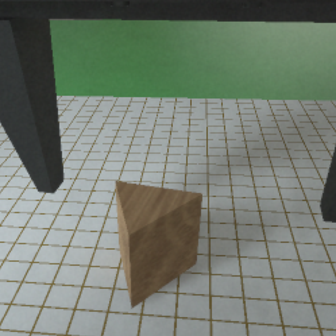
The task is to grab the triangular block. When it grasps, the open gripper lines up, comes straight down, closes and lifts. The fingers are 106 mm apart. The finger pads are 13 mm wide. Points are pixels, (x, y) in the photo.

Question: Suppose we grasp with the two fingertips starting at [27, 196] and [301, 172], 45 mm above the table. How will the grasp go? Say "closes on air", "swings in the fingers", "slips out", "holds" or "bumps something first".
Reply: closes on air
